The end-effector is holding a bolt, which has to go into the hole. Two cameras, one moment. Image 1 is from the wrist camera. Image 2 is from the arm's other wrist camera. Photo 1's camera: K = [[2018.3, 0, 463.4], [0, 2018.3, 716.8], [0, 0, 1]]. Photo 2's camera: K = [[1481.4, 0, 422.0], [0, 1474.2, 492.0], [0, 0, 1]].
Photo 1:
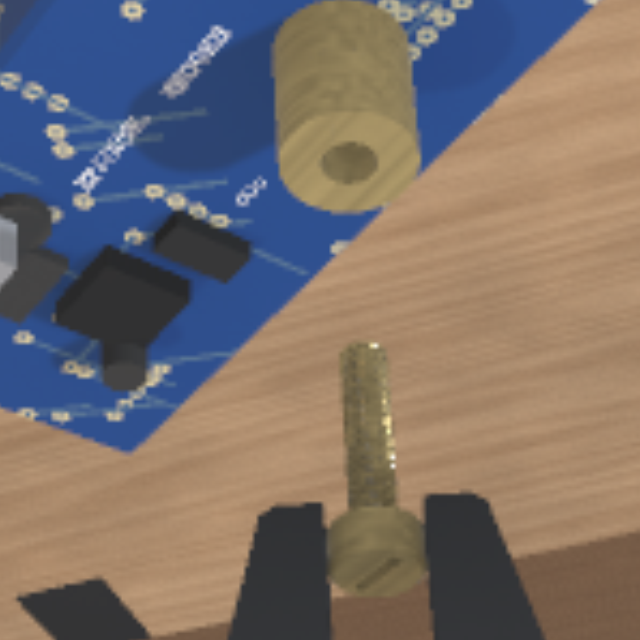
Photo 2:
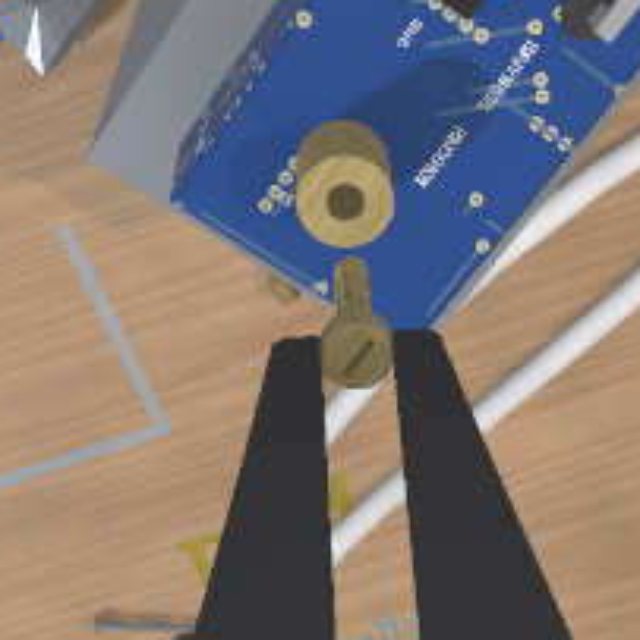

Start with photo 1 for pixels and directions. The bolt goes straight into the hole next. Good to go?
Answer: Yes. It's lined up and straight, so push it straight in.
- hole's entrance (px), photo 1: (349, 163)
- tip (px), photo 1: (363, 355)
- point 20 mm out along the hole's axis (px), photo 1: (362, 346)
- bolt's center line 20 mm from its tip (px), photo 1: (377, 561)
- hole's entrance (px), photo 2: (345, 202)
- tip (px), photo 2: (350, 271)
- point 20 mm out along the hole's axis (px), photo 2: (350, 268)
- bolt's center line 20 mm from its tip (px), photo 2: (357, 353)
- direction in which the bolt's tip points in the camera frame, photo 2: [-0.07, -0.55, 0.83]
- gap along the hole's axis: 21 mm
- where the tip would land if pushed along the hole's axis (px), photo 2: (345, 202)
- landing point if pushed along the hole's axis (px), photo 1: (349, 163)
